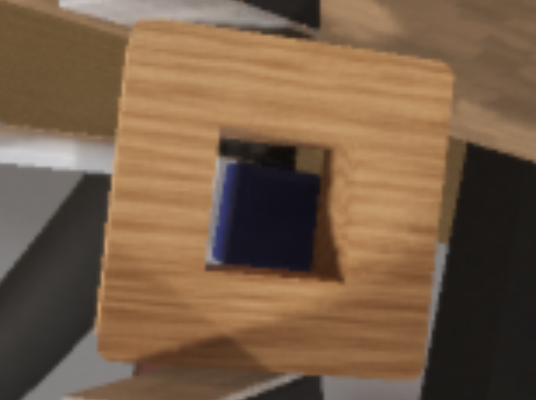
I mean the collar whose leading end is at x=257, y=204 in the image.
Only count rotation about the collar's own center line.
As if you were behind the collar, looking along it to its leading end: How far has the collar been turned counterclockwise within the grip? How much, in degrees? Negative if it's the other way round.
-6.6
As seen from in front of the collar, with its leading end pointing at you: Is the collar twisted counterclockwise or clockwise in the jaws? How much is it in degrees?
6.6 deg counterclockwise
